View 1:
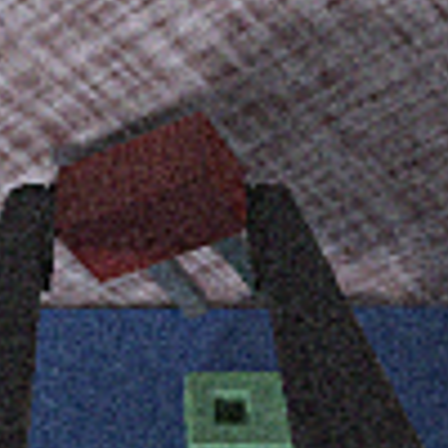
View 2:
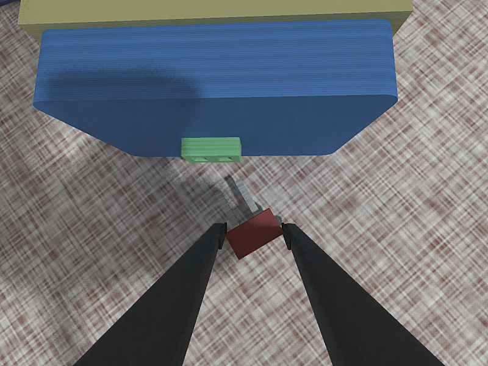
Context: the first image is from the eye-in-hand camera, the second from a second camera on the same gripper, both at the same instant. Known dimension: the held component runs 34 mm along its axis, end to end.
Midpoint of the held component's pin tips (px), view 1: (231, 296)
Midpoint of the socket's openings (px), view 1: (268, 406)
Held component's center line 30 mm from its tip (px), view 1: (141, 188)
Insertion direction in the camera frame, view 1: [0.00, 0.68, 0.73]
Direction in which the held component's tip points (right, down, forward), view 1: [0.50, 0.58, 0.64]
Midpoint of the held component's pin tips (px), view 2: (227, 186)
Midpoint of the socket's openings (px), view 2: (212, 159)
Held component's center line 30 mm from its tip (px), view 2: (256, 237)
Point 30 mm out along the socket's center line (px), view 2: (210, 224)
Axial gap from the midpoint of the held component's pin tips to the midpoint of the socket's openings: 11 mm
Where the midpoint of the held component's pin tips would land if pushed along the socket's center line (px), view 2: (227, 165)
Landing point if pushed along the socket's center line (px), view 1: (226, 336)
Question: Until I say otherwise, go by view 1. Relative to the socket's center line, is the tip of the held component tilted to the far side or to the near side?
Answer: Far side
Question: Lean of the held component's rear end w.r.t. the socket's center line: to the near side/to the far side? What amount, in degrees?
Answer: Near side, 7°
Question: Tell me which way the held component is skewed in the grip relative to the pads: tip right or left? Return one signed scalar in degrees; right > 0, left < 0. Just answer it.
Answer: 30
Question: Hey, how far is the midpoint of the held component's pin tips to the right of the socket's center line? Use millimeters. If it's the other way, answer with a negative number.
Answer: -8
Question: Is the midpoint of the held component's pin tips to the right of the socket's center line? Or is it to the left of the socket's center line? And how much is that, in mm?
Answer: Left, 8 mm
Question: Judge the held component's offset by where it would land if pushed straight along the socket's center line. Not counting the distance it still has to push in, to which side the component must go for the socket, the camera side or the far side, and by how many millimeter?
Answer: To the camera side, 13 mm.
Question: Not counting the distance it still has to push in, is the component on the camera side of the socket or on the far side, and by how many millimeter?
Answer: On the far side, 13 mm.
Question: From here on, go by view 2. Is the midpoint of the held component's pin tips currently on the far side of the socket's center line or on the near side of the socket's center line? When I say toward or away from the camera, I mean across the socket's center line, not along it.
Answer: Far side
